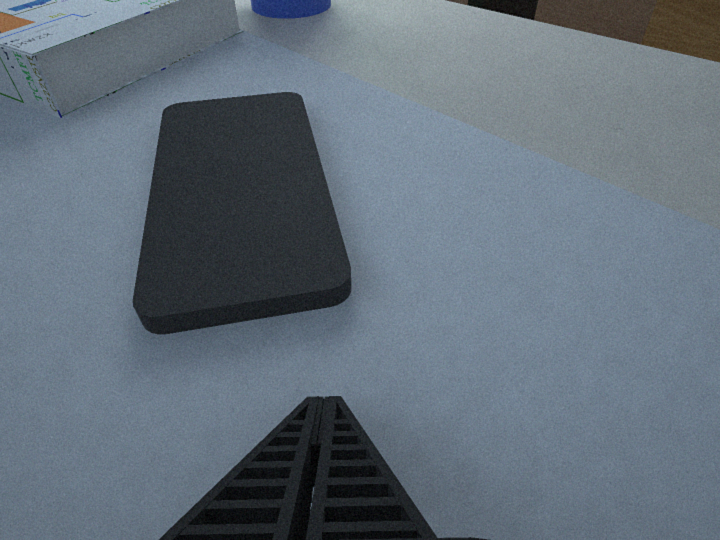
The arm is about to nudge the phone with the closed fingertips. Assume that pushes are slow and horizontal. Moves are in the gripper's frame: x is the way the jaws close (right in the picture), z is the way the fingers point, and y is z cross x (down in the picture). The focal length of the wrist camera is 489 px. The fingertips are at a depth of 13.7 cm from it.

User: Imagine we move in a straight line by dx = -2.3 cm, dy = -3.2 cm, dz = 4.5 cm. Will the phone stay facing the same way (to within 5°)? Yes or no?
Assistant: Yes

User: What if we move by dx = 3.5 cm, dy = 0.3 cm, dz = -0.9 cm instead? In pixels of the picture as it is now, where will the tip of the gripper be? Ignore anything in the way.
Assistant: (454, 437)
